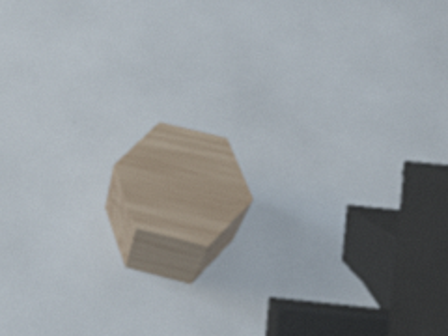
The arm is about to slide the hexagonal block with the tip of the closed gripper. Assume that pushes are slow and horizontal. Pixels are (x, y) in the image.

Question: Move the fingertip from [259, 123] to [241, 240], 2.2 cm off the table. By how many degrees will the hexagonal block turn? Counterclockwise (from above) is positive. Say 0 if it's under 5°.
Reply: -27
